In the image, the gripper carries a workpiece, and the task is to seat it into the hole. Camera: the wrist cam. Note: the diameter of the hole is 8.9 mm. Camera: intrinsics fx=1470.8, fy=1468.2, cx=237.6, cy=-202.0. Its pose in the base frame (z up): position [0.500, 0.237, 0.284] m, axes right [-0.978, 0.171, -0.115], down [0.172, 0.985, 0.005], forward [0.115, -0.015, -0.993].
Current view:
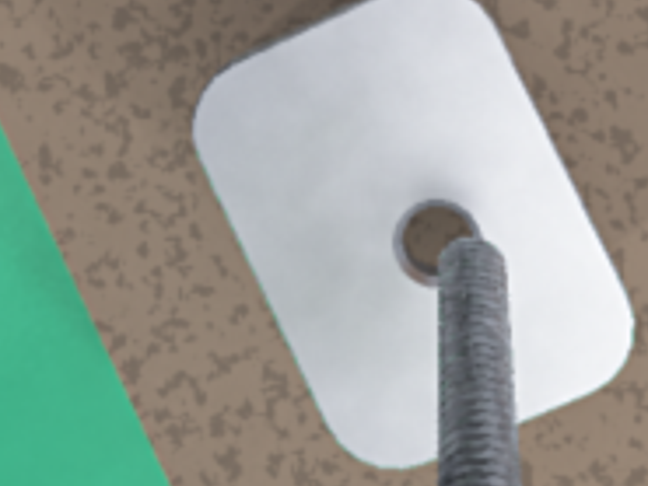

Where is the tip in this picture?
[472, 264]
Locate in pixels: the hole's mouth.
[437, 244]
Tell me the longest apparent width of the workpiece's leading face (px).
67
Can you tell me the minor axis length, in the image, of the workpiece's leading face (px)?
55
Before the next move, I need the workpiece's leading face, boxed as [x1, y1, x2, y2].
[438, 236, 506, 291]
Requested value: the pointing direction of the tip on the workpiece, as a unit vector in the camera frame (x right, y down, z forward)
[0.13, -0.33, 0.93]
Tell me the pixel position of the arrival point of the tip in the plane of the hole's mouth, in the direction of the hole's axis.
[468, 234]
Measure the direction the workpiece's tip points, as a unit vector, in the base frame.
[-0.08, -0.32, -0.94]
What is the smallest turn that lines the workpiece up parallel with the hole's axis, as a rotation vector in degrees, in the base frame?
[19, -5, 0]
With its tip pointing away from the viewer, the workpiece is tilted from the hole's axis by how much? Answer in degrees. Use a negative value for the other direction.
-19
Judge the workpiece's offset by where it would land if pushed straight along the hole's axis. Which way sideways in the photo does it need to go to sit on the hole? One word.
left
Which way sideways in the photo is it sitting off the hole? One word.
right
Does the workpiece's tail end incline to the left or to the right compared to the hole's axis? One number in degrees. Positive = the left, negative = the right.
3
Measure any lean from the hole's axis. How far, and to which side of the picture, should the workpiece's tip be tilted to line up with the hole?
3° to the left
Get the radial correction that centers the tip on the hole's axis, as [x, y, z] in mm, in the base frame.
[3.9, 0.6, 0.0]
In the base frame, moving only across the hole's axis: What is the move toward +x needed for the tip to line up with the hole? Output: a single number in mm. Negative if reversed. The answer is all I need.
4
